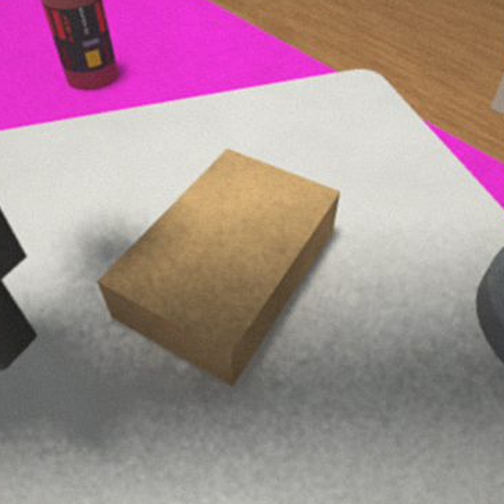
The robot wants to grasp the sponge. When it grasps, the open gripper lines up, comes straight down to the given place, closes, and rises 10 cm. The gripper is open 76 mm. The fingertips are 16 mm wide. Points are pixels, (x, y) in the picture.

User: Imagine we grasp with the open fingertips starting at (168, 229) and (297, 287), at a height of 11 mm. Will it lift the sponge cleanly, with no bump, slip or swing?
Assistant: Yes
